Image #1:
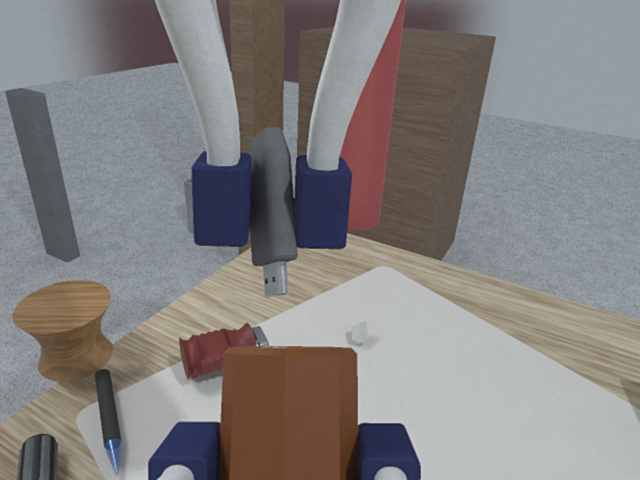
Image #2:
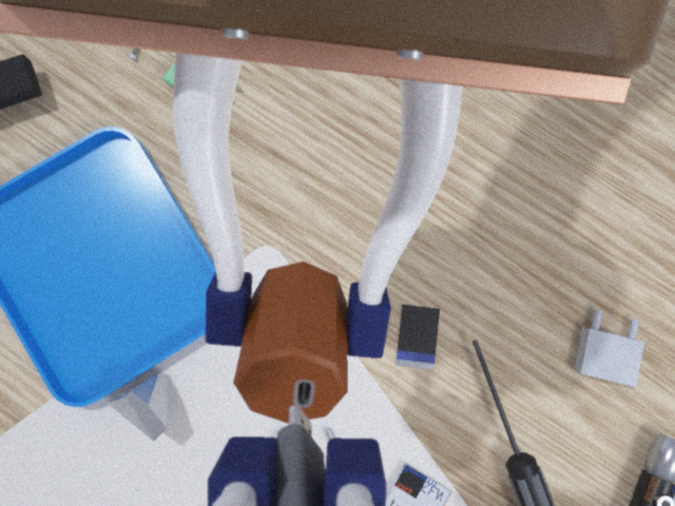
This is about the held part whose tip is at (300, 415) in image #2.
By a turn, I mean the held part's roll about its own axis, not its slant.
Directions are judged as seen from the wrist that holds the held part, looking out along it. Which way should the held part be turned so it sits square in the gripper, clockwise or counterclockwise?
Clockwise
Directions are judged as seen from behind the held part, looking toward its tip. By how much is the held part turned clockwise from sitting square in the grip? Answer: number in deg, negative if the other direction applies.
-25
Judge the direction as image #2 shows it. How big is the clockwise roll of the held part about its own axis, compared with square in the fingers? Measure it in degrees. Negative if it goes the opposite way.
-25
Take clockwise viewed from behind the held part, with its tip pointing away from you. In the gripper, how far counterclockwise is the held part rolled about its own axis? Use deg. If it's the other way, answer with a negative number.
25
